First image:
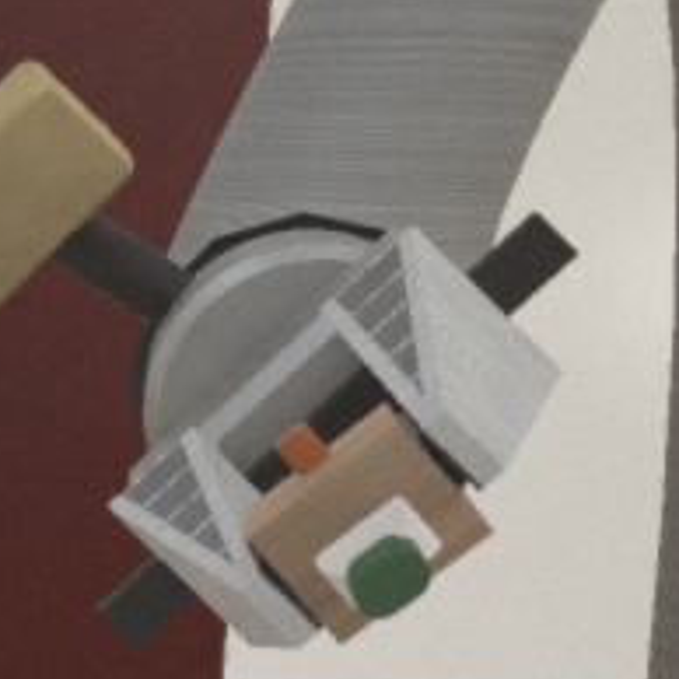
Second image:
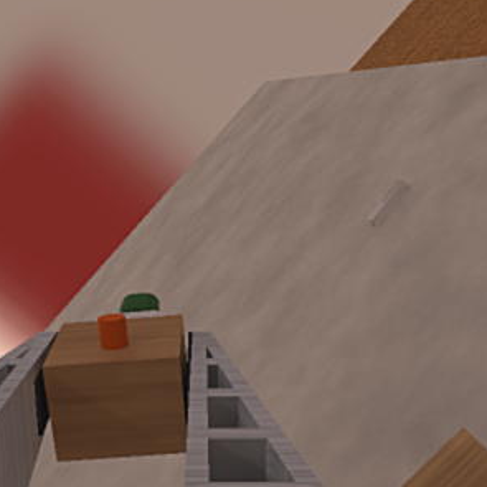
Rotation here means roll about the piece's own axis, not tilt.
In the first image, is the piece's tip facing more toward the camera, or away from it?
Toward
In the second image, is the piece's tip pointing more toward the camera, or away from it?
Away
